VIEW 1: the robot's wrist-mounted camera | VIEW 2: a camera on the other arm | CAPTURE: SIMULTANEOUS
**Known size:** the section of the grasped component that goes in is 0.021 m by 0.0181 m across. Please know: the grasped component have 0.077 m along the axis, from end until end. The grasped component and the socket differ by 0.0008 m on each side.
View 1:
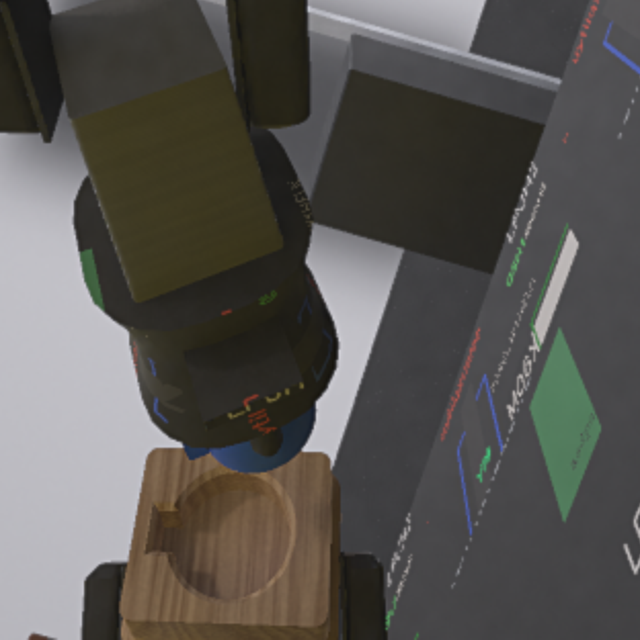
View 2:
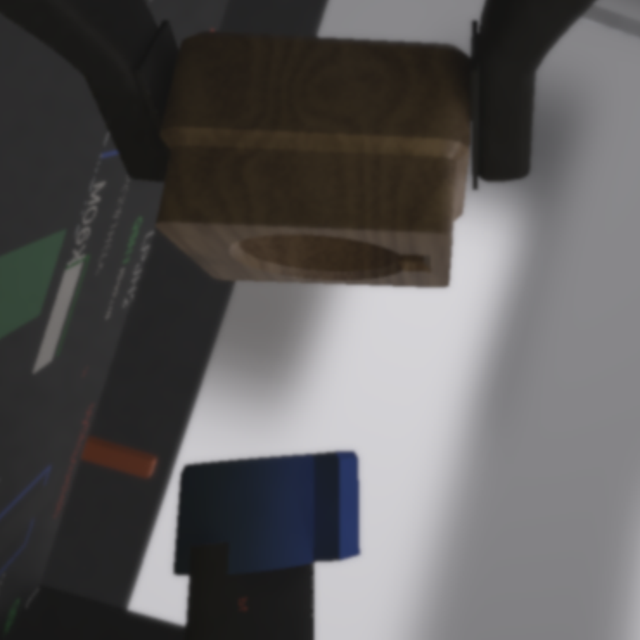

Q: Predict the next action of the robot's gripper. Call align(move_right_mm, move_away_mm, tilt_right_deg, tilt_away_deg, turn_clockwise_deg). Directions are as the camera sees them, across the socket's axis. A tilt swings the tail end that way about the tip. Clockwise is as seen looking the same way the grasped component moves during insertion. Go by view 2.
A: align(4.0, -9.0, -6, 0, 22)
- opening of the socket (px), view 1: [231, 530]
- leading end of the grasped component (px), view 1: [259, 417]
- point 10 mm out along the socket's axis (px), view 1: [225, 504]
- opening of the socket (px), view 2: [320, 259]
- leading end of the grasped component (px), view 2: [261, 458]
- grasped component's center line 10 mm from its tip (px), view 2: [257, 553]
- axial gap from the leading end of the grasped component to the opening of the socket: 22.5 mm
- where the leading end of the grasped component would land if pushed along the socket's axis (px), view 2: [286, 273]
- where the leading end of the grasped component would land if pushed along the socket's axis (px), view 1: [268, 481]
